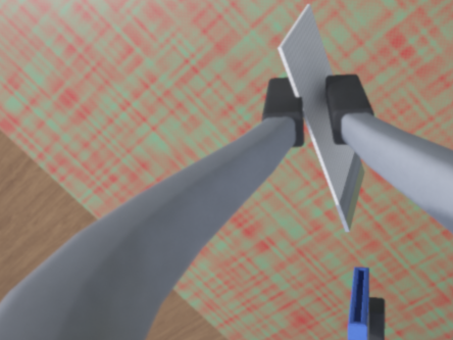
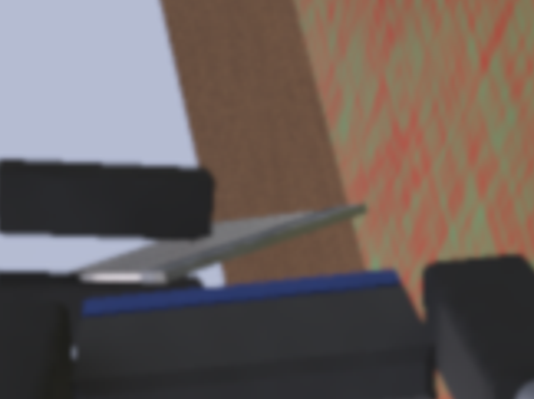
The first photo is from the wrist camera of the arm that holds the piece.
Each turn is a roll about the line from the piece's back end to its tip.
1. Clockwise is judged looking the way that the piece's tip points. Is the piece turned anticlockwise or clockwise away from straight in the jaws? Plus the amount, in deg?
17° clockwise
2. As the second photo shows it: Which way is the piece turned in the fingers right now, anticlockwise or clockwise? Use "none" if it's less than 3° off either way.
anticlockwise
